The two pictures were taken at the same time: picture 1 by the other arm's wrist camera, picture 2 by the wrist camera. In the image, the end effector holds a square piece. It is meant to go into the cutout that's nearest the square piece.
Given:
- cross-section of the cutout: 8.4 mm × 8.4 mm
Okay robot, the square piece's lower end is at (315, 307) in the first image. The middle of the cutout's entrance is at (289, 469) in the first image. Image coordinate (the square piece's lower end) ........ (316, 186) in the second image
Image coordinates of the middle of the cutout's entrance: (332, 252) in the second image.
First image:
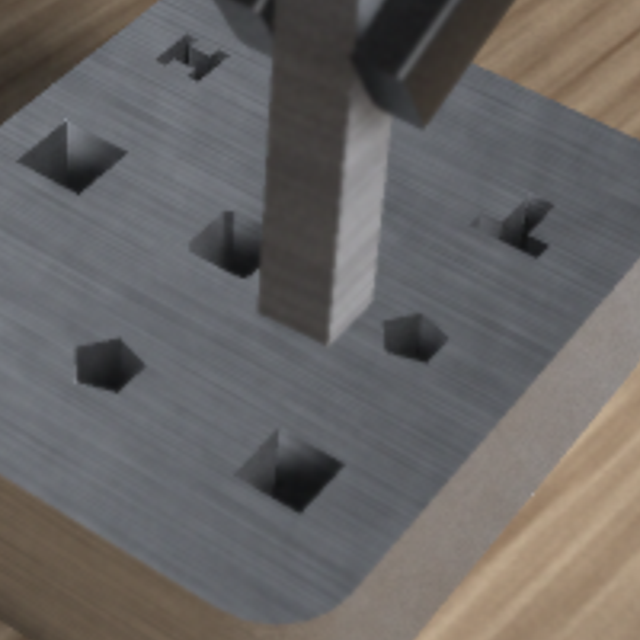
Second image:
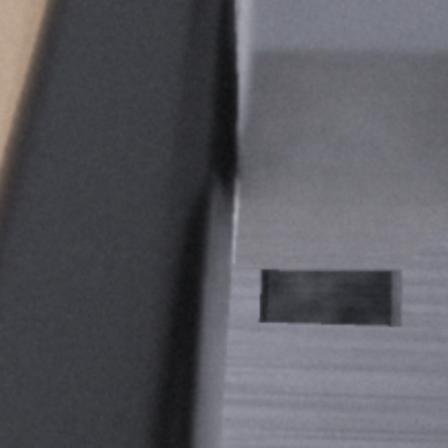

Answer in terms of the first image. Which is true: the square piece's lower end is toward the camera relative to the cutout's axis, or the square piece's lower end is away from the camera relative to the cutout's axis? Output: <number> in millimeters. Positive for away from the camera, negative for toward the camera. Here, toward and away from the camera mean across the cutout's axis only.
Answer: -1
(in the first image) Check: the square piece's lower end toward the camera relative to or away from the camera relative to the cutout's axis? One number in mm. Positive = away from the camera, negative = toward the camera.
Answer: -1
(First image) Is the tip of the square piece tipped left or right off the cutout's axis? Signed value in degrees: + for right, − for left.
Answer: +0.8
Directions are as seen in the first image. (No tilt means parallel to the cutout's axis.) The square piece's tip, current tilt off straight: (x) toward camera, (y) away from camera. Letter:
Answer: x
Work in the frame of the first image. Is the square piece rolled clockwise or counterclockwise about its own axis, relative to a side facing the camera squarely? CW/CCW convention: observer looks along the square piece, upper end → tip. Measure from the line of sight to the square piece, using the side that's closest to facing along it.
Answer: clockwise
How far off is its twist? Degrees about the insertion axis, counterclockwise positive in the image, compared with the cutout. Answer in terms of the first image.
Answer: +1.6
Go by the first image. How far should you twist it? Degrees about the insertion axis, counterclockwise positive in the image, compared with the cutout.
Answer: -1.6
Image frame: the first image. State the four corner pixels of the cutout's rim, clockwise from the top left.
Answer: (279, 426), (346, 464), (300, 514), (232, 475)
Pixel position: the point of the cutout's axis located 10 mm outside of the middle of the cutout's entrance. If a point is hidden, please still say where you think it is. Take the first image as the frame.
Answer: (295, 405)
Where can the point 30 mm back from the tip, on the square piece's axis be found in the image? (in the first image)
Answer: (336, 46)
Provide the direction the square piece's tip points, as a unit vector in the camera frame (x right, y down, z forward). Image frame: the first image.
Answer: [-0.03, 0.75, 0.67]
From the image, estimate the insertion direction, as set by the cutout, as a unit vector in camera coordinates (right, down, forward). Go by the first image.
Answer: [-0.04, 0.70, 0.71]
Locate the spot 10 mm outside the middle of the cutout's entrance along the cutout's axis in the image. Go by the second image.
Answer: (334, 229)
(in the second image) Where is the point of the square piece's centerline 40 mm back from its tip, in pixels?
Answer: (371, 43)
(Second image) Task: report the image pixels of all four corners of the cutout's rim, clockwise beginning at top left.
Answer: (264, 178), (404, 183), (401, 326), (259, 322)
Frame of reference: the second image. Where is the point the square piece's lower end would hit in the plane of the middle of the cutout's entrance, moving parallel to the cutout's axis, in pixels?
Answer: (315, 251)
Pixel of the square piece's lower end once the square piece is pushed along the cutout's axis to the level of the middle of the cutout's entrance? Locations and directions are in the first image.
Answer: (298, 474)
